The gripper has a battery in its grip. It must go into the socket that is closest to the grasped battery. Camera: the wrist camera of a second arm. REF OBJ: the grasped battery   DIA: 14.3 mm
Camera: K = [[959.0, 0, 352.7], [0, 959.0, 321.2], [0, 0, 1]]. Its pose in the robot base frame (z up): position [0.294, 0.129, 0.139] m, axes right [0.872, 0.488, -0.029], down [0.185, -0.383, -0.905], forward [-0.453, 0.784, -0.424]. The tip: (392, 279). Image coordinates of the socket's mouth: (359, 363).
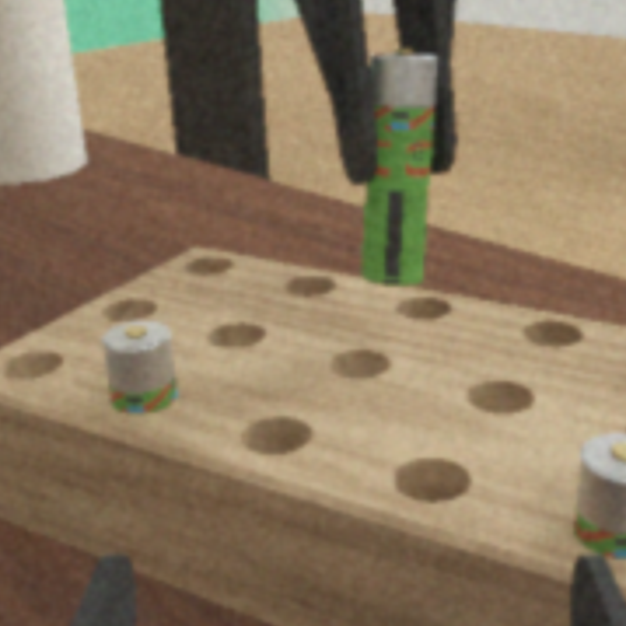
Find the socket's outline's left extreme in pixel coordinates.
(327, 364)
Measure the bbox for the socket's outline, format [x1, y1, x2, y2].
[327, 349, 391, 379]
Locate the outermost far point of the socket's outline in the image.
(359, 349)
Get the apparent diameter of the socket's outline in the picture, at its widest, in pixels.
63
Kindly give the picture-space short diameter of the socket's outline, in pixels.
29
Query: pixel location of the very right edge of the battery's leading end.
(422, 280)
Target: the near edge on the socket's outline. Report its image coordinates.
(359, 379)
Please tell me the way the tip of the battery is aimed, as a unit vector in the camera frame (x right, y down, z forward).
[-0.04, 0.95, 0.31]
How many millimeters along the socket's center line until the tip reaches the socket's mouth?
17.5 mm
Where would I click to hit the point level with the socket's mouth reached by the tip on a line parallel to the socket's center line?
(392, 346)
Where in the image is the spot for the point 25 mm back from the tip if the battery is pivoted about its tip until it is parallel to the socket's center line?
(390, 174)
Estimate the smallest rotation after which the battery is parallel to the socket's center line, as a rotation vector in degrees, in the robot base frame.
[8, 0, 0]
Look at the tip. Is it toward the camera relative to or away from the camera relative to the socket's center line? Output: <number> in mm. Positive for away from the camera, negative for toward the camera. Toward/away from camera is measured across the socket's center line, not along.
8.4
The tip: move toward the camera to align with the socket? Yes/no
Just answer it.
Yes
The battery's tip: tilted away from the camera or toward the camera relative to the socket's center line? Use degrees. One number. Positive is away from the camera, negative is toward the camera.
-7.4
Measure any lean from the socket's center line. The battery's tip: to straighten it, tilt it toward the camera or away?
Away, by 7.4°.
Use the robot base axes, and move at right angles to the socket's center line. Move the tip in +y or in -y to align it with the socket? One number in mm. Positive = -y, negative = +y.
11.2
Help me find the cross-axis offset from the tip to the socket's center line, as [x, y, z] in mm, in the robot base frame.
[-3.0, -11.2, 0.0]
